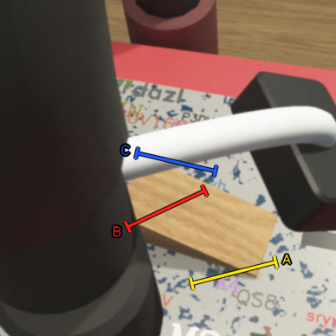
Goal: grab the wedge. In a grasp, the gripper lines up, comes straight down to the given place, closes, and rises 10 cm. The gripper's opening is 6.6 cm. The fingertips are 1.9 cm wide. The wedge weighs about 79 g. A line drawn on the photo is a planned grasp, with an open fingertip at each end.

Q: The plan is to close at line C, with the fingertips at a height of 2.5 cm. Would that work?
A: No.
